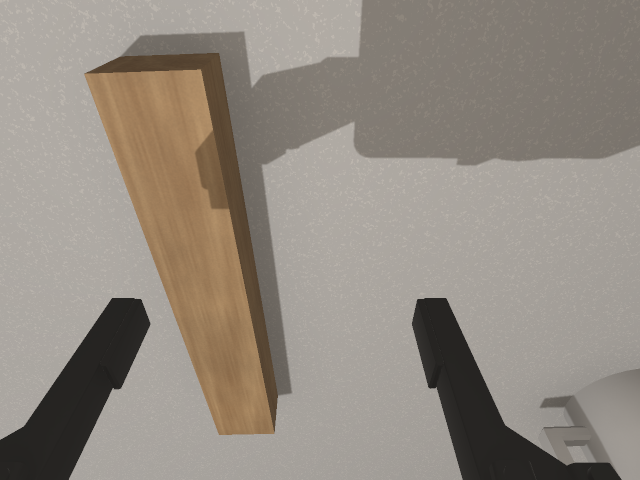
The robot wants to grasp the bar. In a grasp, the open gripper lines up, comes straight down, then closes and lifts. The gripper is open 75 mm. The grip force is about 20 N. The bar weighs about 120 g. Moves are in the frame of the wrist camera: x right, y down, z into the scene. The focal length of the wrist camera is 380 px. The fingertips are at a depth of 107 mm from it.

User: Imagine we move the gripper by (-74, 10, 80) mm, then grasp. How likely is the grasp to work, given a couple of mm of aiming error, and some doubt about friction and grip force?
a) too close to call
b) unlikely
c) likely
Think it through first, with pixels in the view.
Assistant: Open fingertips: (71, 300) and (224, 300)
Their height above the table: 13 mm
Way in: a finger hits the bar at (218, 312).
Answer: b
